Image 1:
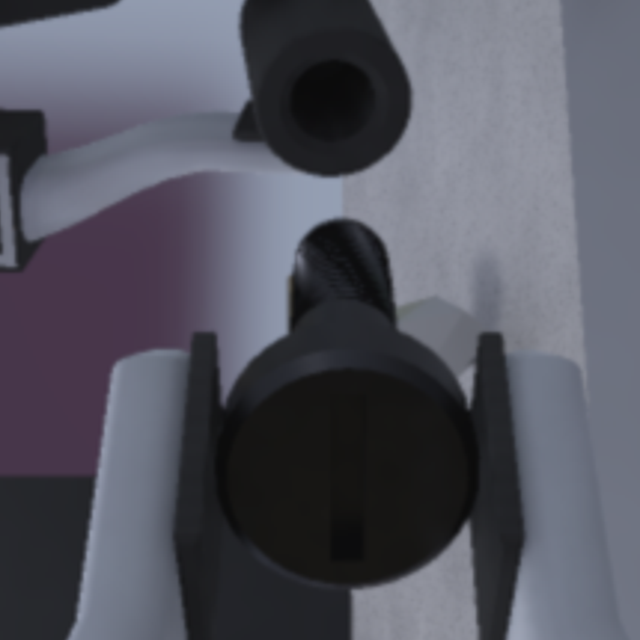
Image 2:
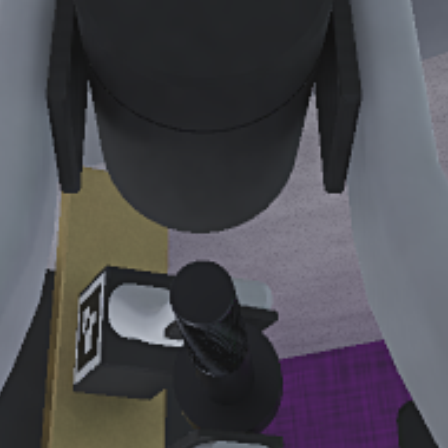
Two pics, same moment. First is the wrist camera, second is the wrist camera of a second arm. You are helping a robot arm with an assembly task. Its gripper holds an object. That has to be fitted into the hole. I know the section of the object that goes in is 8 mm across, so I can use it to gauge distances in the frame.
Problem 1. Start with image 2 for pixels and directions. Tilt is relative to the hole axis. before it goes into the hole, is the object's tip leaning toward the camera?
no
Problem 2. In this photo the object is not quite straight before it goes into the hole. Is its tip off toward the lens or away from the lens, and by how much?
Away from the lens, 6°
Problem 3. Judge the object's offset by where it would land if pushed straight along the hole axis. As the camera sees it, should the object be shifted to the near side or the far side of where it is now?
the far side
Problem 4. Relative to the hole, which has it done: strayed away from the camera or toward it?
toward
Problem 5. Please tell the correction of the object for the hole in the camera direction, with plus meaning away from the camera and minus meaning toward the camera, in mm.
+4 mm
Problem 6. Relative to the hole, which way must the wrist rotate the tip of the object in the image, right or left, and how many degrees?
Right, 7 degrees
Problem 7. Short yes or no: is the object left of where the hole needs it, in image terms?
No
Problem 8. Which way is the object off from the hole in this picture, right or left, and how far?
Right, 1 mm
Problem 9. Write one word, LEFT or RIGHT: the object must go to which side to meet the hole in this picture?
LEFT
